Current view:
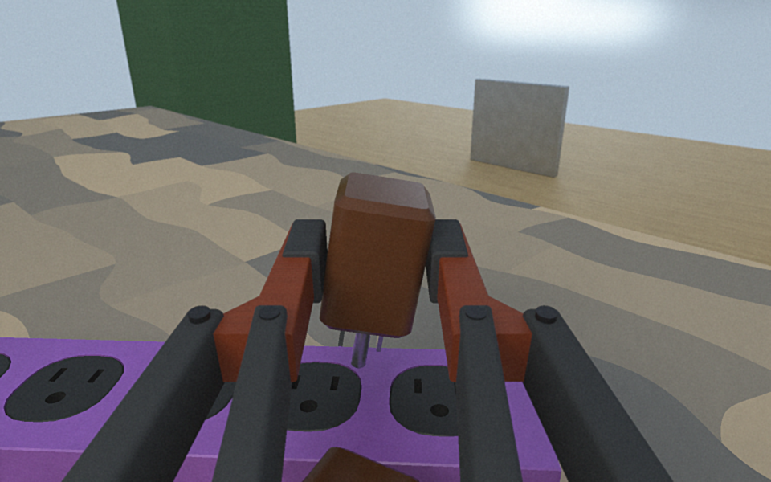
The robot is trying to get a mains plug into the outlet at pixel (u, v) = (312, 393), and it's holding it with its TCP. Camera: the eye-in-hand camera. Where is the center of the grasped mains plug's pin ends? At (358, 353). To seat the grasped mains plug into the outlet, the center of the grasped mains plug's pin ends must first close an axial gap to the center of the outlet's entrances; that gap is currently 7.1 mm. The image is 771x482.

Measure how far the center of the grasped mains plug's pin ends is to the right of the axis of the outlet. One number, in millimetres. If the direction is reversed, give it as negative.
15
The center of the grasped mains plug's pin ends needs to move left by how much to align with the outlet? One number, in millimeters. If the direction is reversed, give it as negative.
15
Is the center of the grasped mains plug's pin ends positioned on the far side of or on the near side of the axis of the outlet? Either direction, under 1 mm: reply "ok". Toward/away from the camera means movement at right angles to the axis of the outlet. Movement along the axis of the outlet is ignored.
Far side
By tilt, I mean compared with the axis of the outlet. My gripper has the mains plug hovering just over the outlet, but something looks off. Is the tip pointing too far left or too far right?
Too far left.
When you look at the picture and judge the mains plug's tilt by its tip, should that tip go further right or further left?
The tip should go further right.
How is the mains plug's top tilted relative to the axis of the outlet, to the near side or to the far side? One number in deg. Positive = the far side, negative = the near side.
-1
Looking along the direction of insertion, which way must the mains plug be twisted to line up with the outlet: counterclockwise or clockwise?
clockwise
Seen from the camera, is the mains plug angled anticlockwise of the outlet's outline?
Yes
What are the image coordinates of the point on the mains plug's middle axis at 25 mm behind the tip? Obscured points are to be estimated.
(370, 286)
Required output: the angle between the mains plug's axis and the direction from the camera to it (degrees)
55
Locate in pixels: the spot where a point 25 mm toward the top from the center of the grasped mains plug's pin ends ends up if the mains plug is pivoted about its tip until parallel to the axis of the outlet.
(357, 285)
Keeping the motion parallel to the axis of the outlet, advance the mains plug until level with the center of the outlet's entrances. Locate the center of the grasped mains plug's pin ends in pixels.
(359, 371)
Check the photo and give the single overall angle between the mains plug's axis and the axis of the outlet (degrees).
9
